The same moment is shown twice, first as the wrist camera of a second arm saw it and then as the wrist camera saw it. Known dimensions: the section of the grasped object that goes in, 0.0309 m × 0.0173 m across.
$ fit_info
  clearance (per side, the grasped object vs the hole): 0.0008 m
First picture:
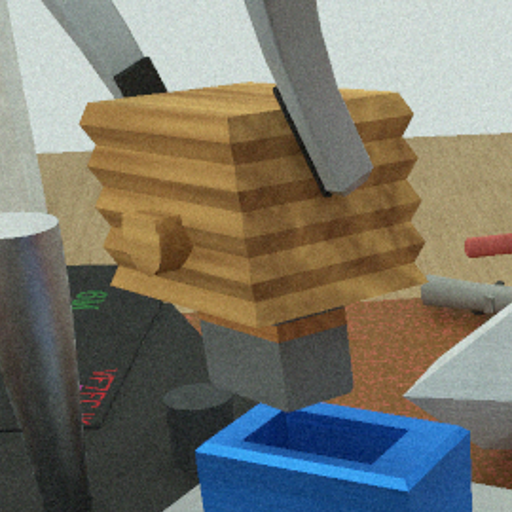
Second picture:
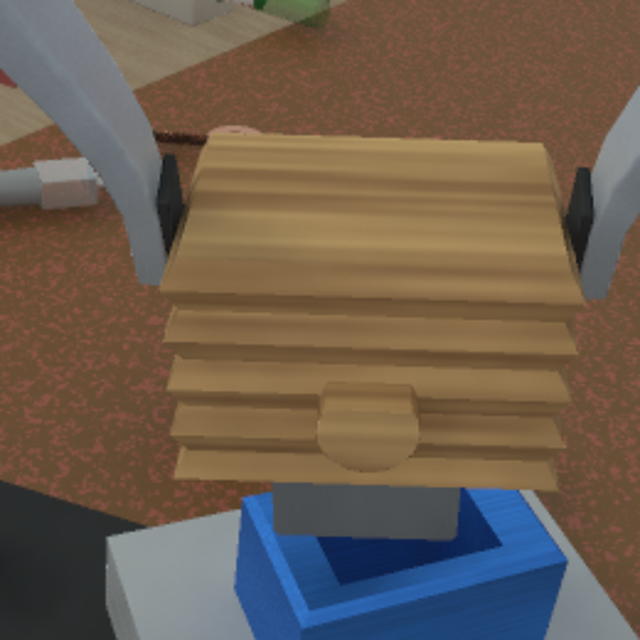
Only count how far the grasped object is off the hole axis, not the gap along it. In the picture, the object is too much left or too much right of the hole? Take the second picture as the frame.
Too much left

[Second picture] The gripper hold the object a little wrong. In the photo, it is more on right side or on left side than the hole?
Left side

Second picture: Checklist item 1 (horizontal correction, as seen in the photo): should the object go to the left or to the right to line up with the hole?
Right

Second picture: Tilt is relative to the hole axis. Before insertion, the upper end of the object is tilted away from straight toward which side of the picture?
Left

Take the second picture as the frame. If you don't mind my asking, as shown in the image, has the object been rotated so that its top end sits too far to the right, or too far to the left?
Its top end sits 6° too far to the left.

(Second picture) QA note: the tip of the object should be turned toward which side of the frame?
Left

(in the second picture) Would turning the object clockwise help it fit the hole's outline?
No.

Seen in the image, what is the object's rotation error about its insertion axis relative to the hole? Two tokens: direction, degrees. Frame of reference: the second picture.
clockwise 24

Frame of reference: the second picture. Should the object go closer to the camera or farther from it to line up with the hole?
Farther

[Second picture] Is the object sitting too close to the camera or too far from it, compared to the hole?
Too close
